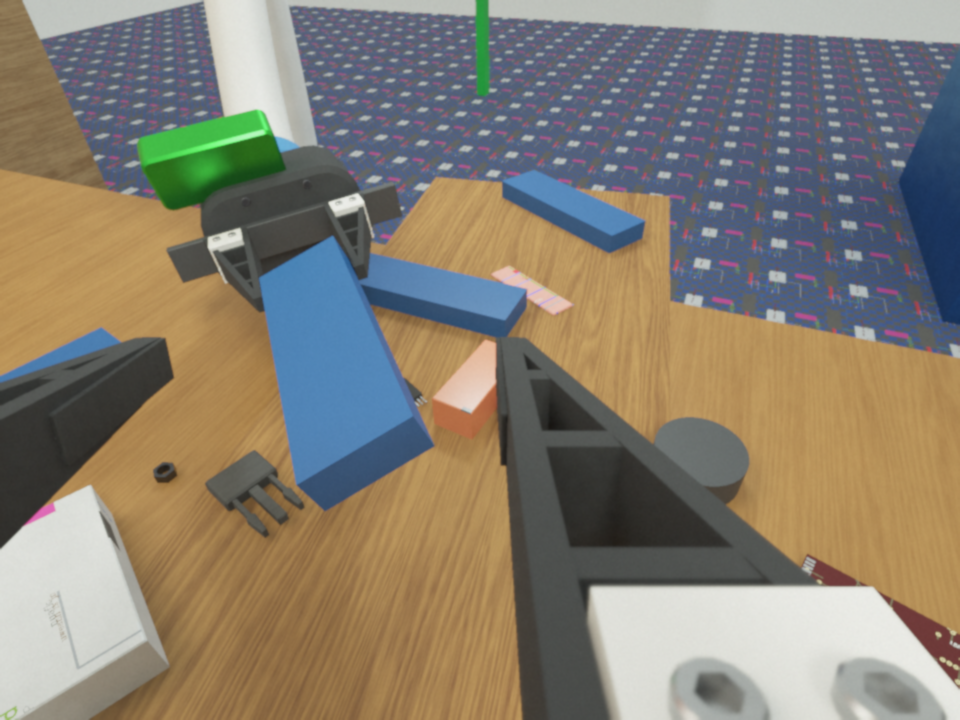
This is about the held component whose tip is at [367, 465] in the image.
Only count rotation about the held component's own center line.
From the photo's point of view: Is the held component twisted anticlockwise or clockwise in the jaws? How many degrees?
Anticlockwise, 14 degrees
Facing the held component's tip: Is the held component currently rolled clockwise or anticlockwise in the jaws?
Anticlockwise
